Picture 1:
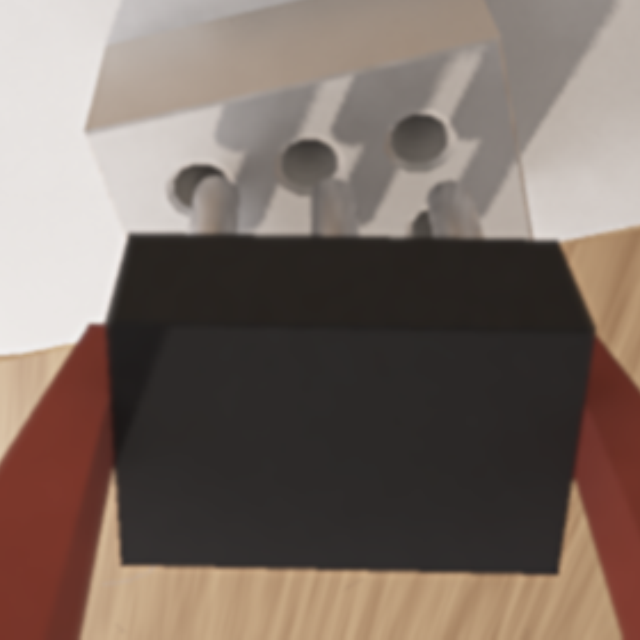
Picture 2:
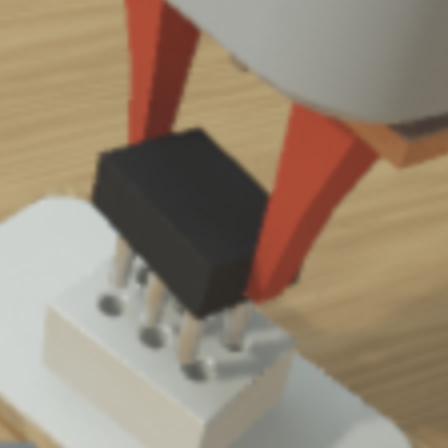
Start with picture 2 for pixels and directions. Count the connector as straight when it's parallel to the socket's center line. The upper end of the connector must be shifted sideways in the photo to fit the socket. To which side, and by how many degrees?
Left, 2°
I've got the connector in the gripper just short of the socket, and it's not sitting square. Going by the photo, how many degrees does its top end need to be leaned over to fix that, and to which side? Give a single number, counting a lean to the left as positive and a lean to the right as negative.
2°
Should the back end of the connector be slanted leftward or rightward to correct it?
It should be slanted leftward.
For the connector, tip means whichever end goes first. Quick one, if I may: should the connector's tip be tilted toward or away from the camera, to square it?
Away
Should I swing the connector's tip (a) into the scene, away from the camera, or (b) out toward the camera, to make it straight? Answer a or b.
a
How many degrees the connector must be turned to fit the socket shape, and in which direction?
14° counterclockwise
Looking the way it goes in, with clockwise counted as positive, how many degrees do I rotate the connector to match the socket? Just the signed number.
-14
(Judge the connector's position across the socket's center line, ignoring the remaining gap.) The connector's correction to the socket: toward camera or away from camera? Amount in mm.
Away from camera, 1.3 mm.
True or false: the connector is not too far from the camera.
True
